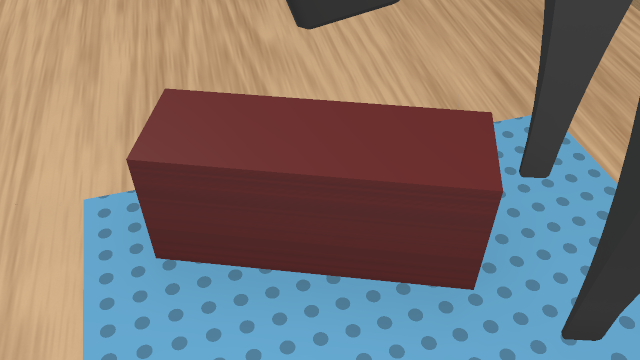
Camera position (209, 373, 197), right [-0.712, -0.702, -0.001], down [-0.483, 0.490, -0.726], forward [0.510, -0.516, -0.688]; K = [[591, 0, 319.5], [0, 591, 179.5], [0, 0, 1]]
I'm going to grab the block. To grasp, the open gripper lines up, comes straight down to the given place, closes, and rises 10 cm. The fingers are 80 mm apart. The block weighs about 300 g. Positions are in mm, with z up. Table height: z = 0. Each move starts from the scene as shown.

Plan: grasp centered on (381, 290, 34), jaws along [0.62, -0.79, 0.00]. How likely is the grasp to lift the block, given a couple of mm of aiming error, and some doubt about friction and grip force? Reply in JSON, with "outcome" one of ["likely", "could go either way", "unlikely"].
{"outcome": "likely"}

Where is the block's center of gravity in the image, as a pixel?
(317, 188)

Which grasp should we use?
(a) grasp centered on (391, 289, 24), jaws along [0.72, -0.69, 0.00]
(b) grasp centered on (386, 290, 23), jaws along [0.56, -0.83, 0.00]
(b)

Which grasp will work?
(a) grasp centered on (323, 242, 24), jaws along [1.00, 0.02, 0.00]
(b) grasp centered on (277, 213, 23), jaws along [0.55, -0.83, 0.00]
(b)

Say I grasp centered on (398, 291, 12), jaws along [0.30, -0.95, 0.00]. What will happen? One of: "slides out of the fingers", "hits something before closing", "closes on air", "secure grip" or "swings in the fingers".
slides out of the fingers

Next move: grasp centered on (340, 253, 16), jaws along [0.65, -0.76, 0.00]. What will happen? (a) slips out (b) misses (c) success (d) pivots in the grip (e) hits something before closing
c

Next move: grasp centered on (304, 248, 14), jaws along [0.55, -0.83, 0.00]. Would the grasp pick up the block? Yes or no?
Yes

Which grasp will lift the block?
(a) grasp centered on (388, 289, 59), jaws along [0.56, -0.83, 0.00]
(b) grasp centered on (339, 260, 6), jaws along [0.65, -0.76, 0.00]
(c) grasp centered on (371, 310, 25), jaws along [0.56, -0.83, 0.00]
(b)
